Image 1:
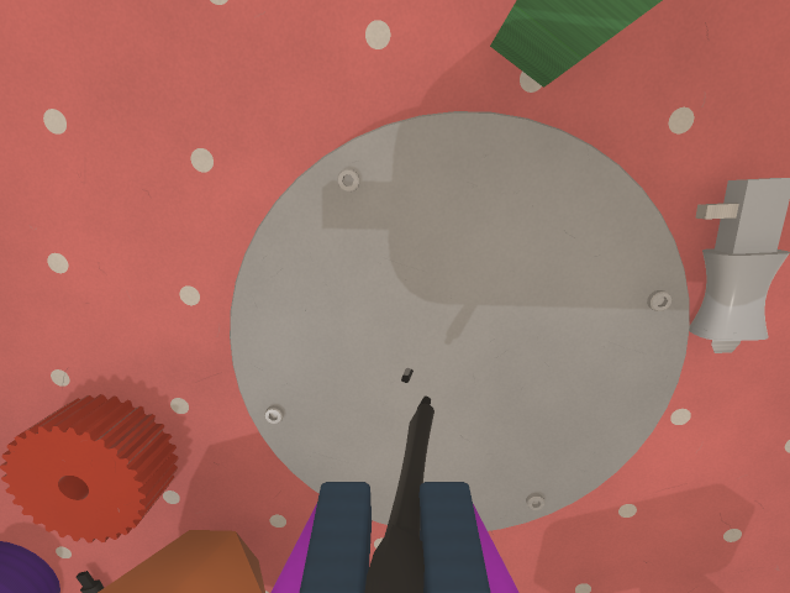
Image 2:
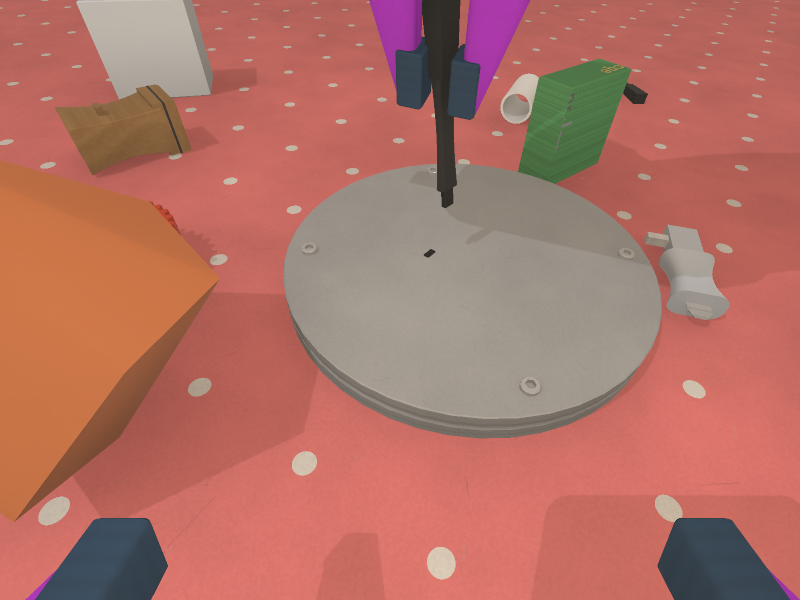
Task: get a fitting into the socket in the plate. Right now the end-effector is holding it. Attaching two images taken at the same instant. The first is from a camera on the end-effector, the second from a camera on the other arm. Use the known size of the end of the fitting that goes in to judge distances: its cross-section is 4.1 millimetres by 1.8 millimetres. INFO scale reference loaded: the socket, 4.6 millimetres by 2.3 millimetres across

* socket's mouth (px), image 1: (407, 375)
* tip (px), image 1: (424, 403)
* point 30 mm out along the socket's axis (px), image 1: (407, 450)
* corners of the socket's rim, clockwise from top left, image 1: (406, 367), (414, 369), (408, 383), (400, 381)
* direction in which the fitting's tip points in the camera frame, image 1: [0.17, -0.23, 0.96]
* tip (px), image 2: (447, 205)
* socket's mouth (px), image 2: (429, 253)
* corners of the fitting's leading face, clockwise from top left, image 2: (441, 206), (449, 201), (454, 203), (445, 208)
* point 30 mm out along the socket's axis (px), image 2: (435, 173)
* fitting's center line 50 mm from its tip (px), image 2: (441, 15)
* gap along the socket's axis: 1.82 cm
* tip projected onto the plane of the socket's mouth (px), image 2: (442, 250)
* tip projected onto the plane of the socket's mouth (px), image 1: (421, 365)

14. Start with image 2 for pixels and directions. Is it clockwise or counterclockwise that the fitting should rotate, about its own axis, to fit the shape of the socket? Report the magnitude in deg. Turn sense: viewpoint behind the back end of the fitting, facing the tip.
counterclockwise, 6 degrees

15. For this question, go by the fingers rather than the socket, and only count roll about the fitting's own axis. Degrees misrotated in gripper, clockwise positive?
+27°

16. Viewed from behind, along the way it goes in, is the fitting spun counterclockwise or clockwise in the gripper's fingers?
clockwise

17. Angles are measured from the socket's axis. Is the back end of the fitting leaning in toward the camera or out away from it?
away

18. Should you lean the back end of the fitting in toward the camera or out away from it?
toward

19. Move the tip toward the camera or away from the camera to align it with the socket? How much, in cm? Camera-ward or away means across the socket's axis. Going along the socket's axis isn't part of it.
toward, 0.21 cm

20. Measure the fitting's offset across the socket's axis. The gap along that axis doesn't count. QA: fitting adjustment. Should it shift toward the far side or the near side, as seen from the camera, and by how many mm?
Near side, 2.1 mm

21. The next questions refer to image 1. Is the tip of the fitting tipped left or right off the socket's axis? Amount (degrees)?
right, 8 degrees
